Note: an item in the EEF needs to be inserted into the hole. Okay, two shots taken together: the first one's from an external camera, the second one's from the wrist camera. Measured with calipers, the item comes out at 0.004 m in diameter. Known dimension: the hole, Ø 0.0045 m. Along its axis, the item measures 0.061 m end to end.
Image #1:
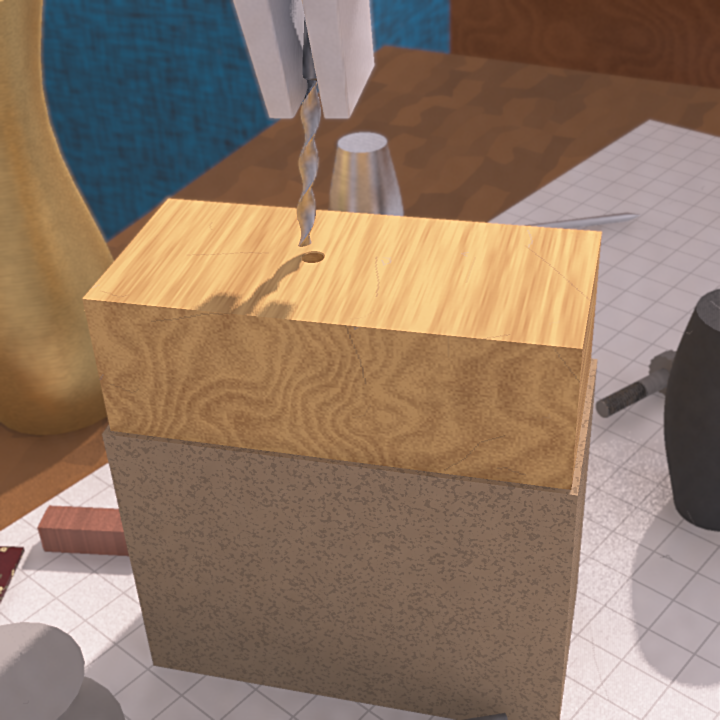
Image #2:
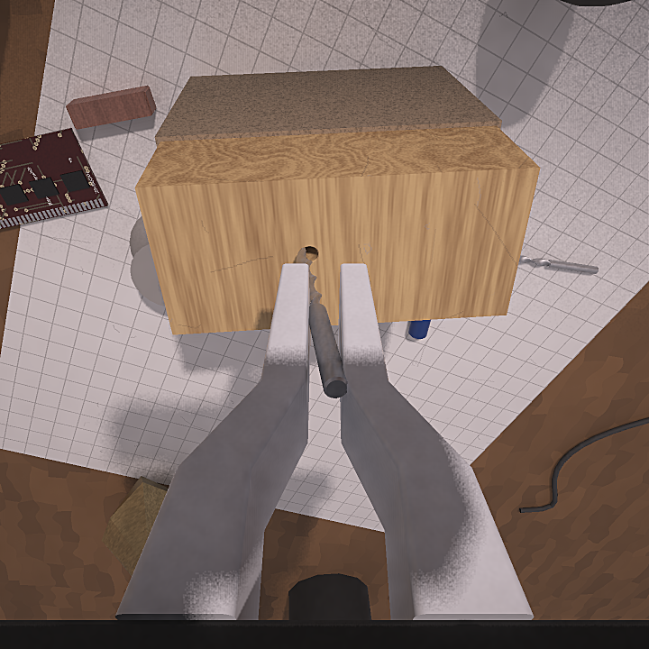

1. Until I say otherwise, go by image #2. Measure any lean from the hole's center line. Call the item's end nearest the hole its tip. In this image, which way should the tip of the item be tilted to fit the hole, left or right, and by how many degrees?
Right, 4 degrees

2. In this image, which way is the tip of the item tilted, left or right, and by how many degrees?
Left, 4 degrees

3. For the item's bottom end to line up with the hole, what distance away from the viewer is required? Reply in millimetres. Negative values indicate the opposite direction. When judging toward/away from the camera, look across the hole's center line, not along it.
1

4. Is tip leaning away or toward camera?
away

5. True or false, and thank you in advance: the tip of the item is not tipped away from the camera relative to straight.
False
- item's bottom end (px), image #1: (304, 244)
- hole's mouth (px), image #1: (312, 256)
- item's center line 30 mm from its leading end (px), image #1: (311, 96)
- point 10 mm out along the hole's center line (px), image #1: (309, 212)
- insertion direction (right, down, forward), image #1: [0.05, 0.82, 0.56]
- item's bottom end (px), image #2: (302, 254)
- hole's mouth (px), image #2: (309, 254)
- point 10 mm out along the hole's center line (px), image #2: (311, 275)
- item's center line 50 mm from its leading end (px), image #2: (327, 353)
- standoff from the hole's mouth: 2 mm
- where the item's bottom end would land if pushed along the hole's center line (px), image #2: (301, 250)
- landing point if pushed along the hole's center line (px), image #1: (305, 253)

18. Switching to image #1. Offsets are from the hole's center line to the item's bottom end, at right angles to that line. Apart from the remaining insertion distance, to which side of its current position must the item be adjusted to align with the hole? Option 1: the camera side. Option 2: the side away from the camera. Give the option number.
1

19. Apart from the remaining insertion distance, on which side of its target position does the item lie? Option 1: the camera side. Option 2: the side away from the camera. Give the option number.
2
